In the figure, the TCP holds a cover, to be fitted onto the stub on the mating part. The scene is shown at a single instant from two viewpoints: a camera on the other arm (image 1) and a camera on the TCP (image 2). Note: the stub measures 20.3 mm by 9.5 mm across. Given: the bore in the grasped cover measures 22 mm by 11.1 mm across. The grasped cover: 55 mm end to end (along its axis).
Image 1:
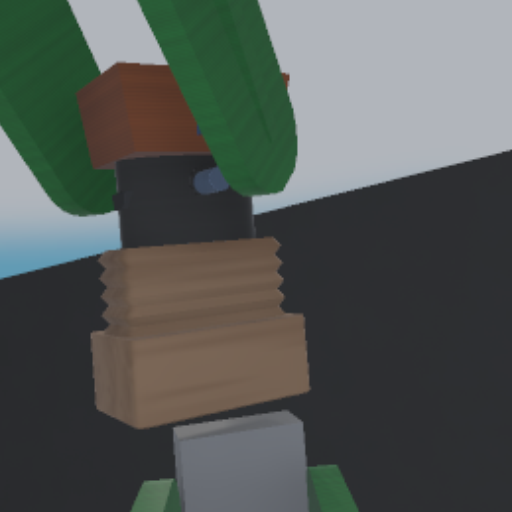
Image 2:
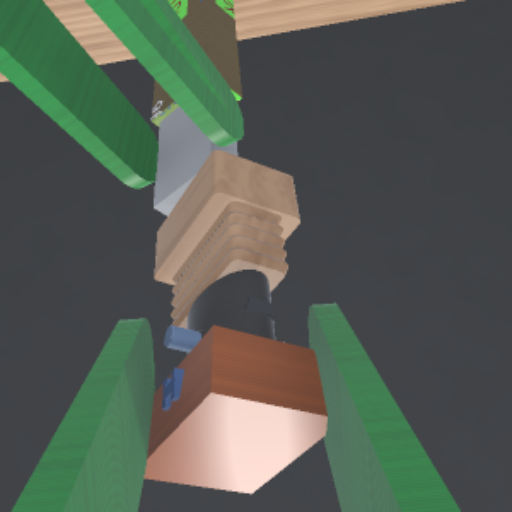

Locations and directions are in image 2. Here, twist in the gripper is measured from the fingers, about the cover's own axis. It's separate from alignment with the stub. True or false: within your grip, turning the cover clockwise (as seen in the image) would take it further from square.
True

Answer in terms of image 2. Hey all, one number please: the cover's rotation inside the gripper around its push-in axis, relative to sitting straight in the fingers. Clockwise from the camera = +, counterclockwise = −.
31°

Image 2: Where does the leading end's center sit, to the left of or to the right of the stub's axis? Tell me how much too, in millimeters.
Right, 6 mm

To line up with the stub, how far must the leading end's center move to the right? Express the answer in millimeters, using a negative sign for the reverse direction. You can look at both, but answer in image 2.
-6

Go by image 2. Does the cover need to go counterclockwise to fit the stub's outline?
No

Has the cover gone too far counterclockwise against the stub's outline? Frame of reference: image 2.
Yes
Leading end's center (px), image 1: (203, 400)
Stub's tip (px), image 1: (236, 424)
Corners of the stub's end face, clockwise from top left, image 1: (172, 427), (287, 410), (302, 422), (179, 441)
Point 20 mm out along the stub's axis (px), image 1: (227, 305)
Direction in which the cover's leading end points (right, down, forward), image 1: [0.08, 1.00, -0.04]
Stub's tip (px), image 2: (196, 195)
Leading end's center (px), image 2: (223, 206)
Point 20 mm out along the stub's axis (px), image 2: (195, 263)
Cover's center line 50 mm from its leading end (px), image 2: (232, 420)
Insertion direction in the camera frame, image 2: [-0.07, -0.61, 0.79]
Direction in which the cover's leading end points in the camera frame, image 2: [-0.07, -0.61, 0.79]
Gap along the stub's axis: 4 mm
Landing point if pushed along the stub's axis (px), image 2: (222, 194)
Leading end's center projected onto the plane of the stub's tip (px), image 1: (205, 422)
